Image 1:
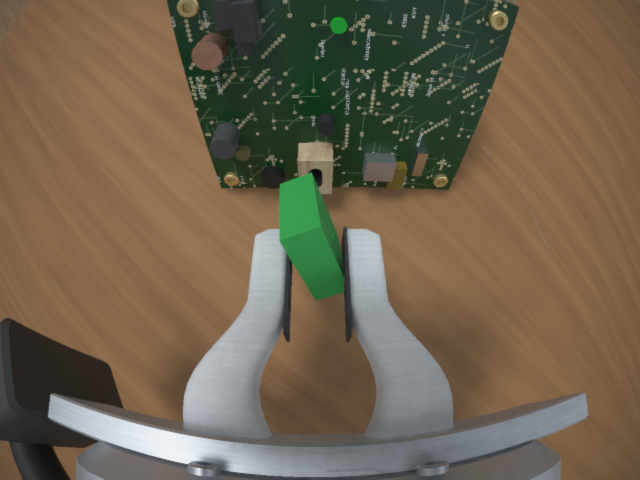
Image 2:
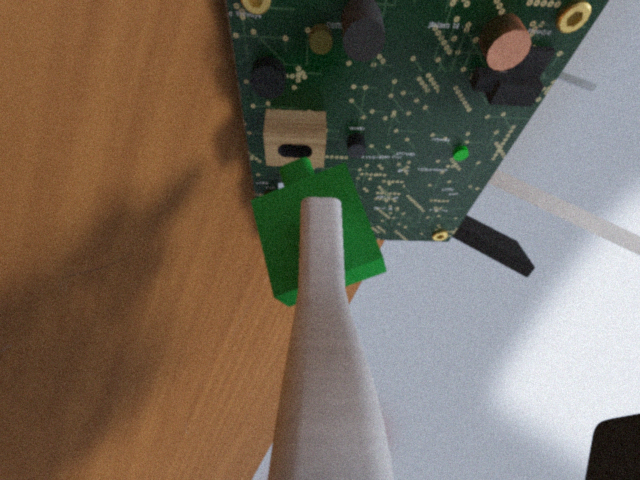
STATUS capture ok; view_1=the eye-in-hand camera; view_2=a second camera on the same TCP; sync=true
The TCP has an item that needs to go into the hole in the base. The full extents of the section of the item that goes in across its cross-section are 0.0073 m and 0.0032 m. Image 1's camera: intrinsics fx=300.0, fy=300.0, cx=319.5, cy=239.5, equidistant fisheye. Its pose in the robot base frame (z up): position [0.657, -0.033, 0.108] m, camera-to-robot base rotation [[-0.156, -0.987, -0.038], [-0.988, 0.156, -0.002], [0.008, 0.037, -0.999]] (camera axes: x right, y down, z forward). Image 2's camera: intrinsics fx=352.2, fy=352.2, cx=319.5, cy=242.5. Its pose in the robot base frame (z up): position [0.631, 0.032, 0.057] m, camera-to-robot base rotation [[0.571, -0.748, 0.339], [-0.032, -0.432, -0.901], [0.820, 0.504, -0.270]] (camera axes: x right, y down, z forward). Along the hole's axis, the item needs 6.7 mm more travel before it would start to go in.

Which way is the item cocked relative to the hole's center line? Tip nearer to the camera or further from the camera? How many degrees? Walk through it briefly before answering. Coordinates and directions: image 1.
If it were straight, the item would be seen about 48° from end-on
It's seen about 32° from end-on
Its tail end leans 48 - 32 = 16° nearer to the camera, so its tip points further from the camera
=> 16° further
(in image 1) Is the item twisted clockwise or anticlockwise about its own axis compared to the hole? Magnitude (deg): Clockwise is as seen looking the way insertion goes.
19° anticlockwise
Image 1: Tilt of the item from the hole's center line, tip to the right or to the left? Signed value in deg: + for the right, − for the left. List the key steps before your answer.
Tip at (308, 194)
20 mm back along its center line: (314, 240)
If it were straight, that would be at (306, 255)
The difference has a component of 7.2 px to the right
At about 4.12 px/mm, that's 7.2 / 4.12 = 1.7 mm
Its tail end leans asin(1.7 / 20) = 5° that way, so its tip points to the left
=> -5
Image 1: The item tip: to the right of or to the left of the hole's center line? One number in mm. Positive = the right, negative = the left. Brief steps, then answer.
Tip at (308, 194), hole at (315, 178)
Gap along the axis ≈ 6.7 mm
Pushed straight in, it lands at (308, 178)
Its miss has a component of 6.9 px to the left
Scale that way ≈ 3.31 px/mm
Offset = 6.9 / 3.31 = 2.1 mm
=> -2.1
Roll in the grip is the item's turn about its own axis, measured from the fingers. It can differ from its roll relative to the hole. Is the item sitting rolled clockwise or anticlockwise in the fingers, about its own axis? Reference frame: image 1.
Anticlockwise
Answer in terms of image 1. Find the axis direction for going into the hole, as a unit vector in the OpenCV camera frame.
[-0.01, -0.84, 0.54]
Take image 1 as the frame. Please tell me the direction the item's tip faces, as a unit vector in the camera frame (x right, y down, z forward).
[-0.10, -0.65, 0.75]
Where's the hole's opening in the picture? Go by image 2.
(295, 151)
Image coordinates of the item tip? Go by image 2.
(294, 165)
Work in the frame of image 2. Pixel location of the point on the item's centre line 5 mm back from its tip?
(300, 182)
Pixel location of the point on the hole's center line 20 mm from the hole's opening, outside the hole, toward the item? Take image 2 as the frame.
(291, 218)
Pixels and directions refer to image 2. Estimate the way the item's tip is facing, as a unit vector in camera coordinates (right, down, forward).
[-0.28, -0.86, 0.43]
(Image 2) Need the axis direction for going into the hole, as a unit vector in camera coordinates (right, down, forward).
[-0.01, -0.84, 0.54]
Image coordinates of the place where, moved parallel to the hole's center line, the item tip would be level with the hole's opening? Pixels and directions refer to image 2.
(295, 144)
